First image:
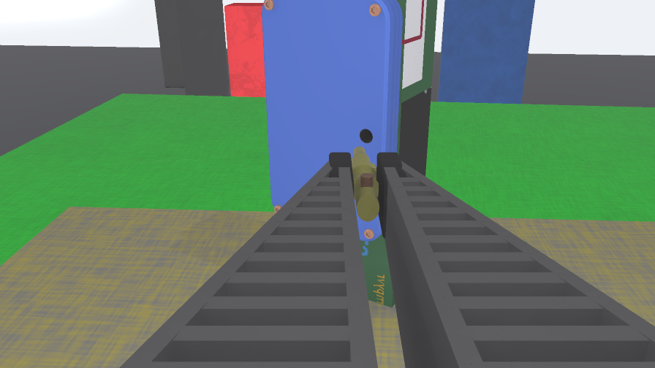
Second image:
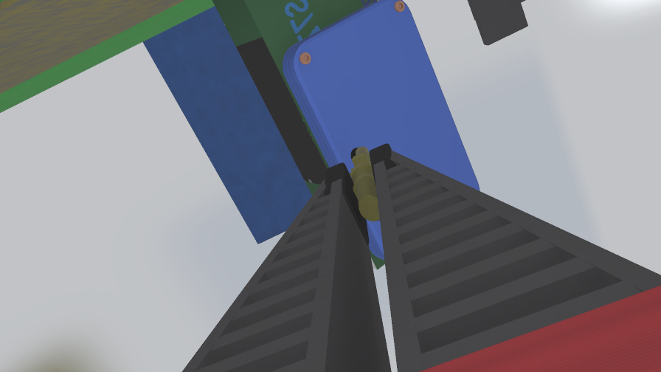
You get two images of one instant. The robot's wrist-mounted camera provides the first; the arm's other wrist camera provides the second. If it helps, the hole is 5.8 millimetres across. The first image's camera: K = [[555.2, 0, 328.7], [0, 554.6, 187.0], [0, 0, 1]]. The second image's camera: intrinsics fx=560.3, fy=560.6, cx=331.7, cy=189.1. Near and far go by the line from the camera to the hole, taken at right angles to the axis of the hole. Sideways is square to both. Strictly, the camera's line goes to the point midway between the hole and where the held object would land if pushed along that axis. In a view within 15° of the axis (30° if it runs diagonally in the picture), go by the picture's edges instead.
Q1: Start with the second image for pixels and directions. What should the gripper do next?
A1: Tilt the held part's rear end 18 degrees up in the image and 26 degrees away from the camera, pivoting on its leading end. Shift the held part 1 mm down in the image and 4 mm away from the camera. Then push it straight in.
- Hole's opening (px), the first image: [366, 136]
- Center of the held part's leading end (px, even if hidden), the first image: [359, 152]
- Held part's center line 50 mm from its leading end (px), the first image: [367, 203]
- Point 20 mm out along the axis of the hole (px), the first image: [341, 150]
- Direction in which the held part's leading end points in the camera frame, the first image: [0.00, -0.38, 0.93]
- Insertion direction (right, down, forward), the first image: [0.51, -0.34, 0.79]
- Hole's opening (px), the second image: [357, 154]
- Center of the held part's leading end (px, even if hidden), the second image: [362, 152]
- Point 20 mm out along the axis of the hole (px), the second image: [383, 158]
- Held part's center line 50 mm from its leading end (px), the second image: [370, 203]
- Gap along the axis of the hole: 10 mm
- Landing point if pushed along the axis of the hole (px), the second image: [349, 150]
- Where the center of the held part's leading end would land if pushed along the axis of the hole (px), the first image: [371, 144]

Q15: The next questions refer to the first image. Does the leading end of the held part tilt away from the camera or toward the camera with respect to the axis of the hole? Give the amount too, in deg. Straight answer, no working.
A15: Away, 26 degrees

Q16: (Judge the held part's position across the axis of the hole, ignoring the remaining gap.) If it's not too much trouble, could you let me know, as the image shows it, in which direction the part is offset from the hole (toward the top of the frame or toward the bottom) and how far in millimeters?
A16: Toward the bottom of the frame, 4 mm

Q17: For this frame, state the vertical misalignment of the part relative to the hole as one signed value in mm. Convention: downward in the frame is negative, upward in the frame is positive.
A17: -4 mm

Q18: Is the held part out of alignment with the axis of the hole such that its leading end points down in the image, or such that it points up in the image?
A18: Up

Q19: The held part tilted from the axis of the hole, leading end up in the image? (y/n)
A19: Yes
